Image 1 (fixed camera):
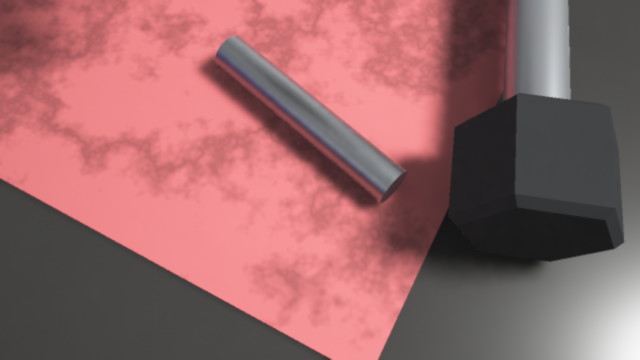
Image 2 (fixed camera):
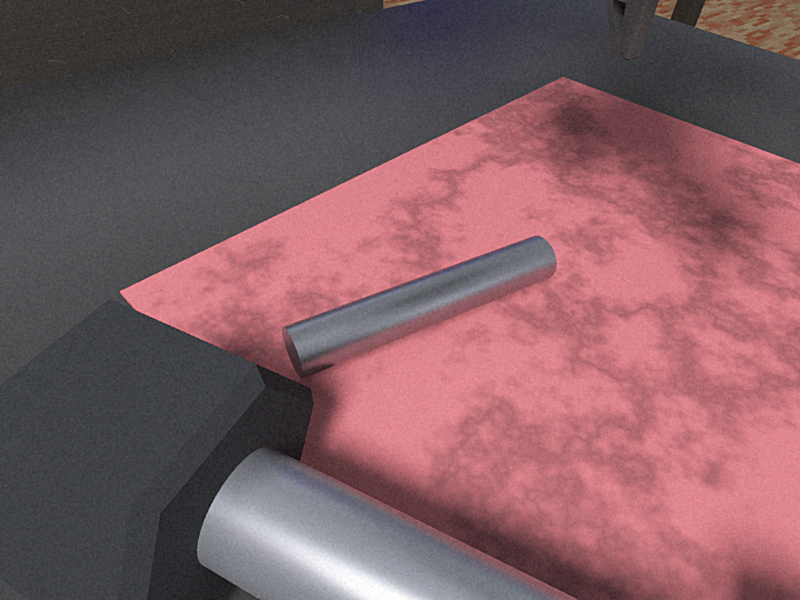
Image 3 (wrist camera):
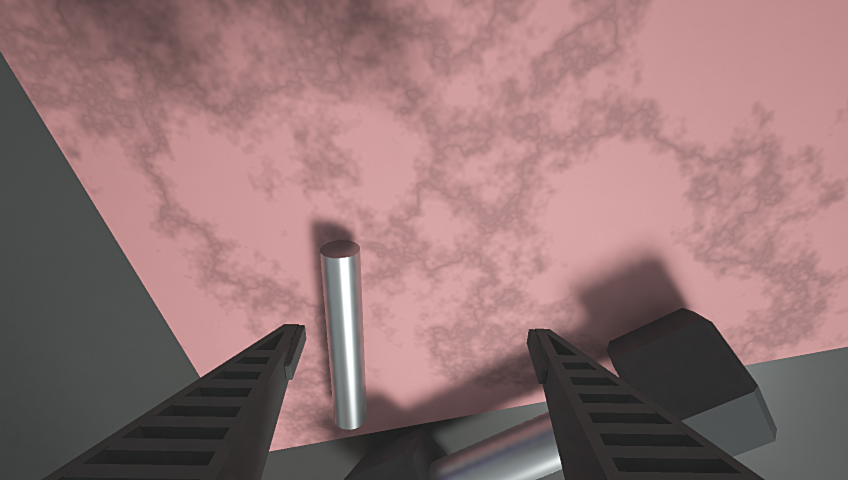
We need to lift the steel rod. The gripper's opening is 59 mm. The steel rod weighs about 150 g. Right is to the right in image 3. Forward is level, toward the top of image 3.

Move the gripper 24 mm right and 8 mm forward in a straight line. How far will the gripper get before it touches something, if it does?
All the way
